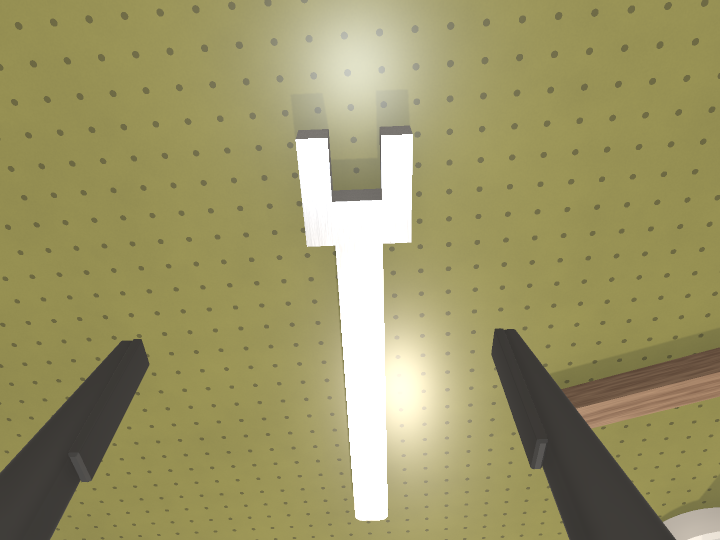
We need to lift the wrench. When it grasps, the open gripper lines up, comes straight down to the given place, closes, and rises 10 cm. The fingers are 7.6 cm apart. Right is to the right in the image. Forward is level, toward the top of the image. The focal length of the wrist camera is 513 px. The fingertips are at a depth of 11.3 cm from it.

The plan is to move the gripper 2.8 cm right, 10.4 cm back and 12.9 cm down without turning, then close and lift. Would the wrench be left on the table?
No.

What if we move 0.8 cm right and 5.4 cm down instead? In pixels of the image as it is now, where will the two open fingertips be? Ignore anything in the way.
(233, 236) and (478, 229)

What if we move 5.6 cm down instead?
(207, 234) and (450, 226)

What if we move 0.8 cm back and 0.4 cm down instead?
(160, 364) and (483, 354)

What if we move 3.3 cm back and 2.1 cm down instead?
(195, 391) and (460, 383)

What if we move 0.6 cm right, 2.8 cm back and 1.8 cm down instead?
(211, 385) and (483, 377)

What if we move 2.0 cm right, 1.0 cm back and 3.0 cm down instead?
(262, 306) and (533, 298)

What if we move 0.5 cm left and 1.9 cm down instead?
(153, 301) and (455, 292)

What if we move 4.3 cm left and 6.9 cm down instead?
(88, 216) and (315, 209)
